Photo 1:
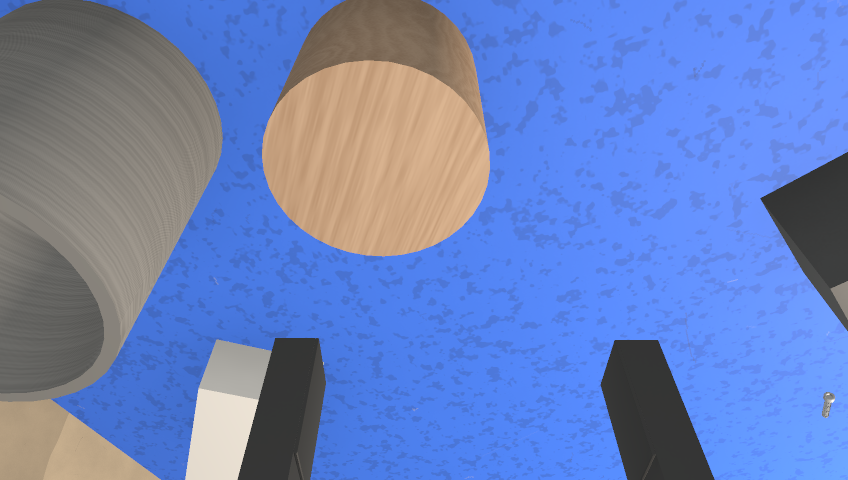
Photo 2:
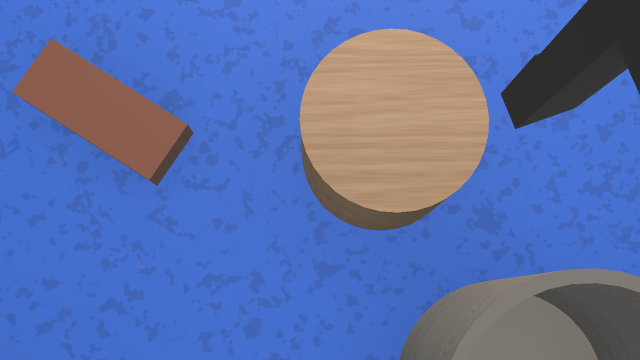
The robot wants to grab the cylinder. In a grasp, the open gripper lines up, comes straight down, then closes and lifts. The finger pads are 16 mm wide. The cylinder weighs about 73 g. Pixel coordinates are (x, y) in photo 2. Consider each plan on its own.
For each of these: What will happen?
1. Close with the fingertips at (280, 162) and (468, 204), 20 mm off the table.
It's held firmly, and lifts cleanly.
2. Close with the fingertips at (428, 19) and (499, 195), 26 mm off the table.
A finger catches its edge, and pushes it aside.
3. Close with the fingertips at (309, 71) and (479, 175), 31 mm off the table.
It's held firmly, and lifts cleanly.
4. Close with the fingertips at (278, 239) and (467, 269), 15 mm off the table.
A finger hits the mug on the way in.
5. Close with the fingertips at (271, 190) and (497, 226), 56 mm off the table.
The fingers miss it, and close on air.
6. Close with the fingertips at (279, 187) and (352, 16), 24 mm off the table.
It slips out as the fingers close.
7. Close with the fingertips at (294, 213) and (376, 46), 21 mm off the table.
It's held firmly, and lifts cleanly.
